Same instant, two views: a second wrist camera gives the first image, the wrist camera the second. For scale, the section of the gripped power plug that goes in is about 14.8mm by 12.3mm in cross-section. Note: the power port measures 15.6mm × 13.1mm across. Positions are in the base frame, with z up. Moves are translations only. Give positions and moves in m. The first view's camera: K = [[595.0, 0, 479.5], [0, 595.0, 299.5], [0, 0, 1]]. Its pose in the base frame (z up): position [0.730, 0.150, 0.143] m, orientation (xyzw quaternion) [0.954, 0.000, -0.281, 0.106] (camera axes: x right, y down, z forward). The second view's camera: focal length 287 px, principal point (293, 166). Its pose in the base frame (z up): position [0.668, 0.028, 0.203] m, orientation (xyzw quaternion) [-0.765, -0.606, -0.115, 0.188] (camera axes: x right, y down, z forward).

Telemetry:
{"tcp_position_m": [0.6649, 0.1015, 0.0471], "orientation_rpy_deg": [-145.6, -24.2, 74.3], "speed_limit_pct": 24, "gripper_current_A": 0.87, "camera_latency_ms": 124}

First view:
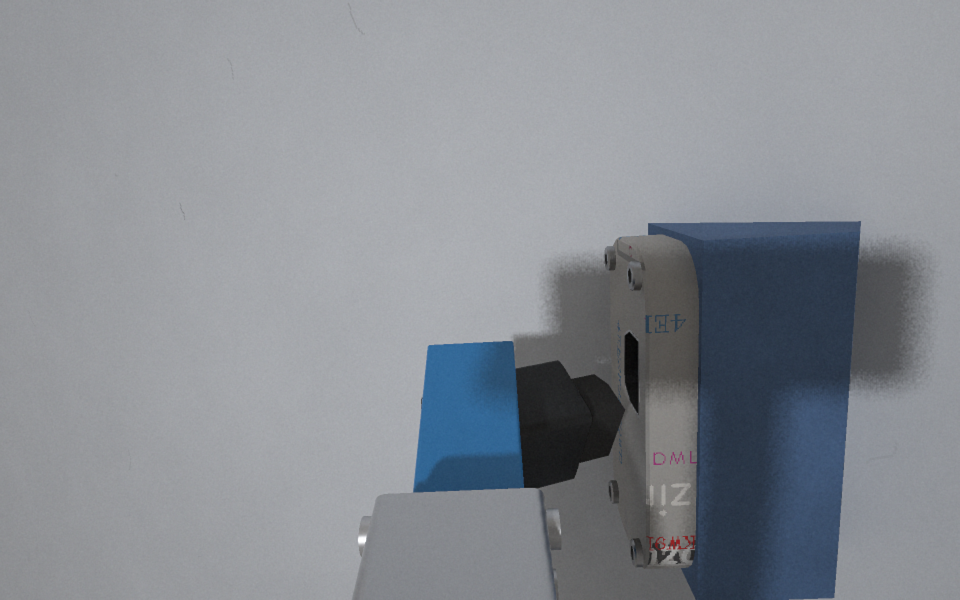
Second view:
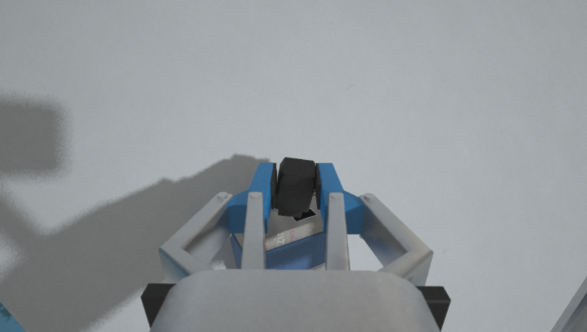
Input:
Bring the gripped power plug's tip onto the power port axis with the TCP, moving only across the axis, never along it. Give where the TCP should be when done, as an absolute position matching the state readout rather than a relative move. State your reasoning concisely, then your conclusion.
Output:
Now at [0.6649, 0.1015, 0.0471]
Move by [0.0000, 0.0091, 0.0000]
x: 0.6649 + 0.0000 = 0.6649
y: 0.1015 + 0.0091 = 0.1106
z: 0.0471 + 0.0000 = 0.0471
Answer: [0.6649, 0.1106, 0.0471]
